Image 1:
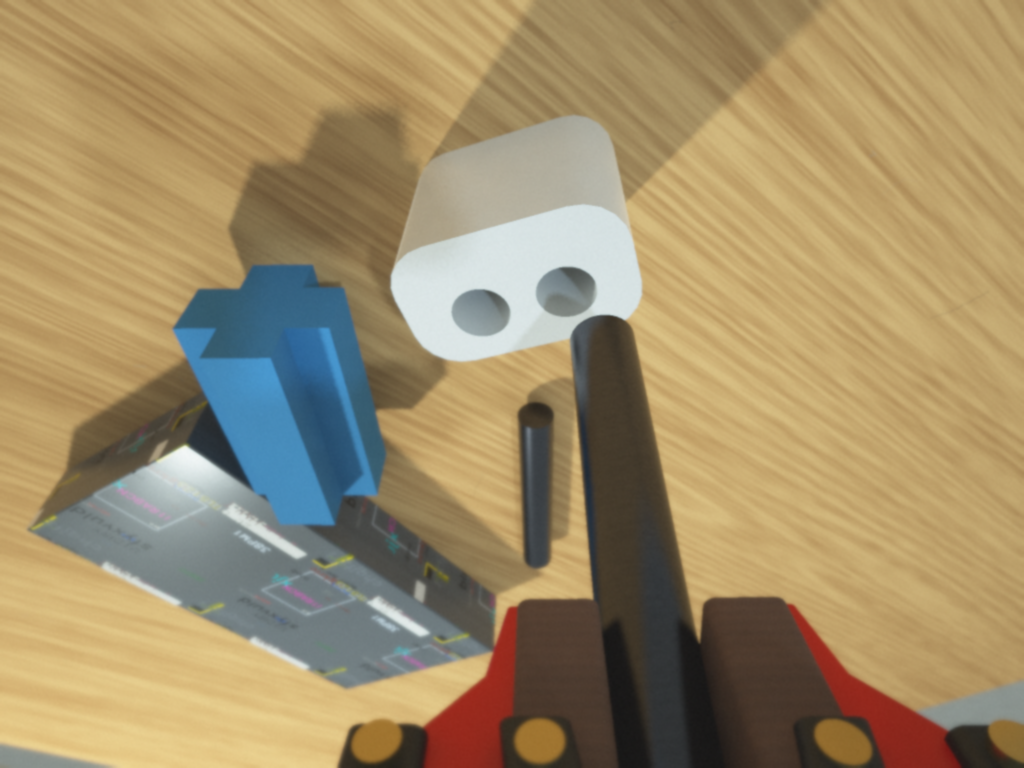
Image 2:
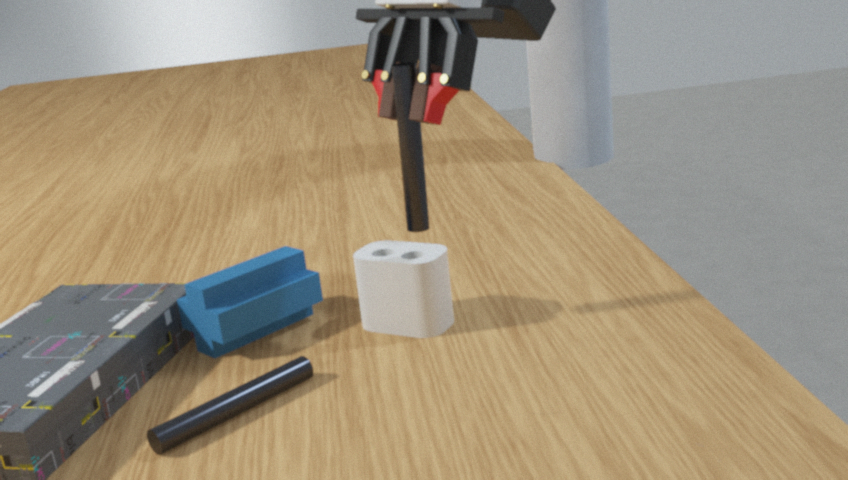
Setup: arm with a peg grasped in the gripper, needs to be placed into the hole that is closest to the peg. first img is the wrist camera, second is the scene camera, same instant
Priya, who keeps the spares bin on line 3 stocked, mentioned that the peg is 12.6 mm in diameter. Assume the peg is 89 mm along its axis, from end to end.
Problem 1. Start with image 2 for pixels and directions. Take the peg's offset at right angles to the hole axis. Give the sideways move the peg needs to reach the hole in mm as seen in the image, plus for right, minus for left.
-4.6 mm
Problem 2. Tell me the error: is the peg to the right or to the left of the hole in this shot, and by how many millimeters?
To the right, 4.6 millimeters
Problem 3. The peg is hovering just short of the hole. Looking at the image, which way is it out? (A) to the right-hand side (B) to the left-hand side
A
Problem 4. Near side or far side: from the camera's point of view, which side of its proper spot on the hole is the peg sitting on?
Near side
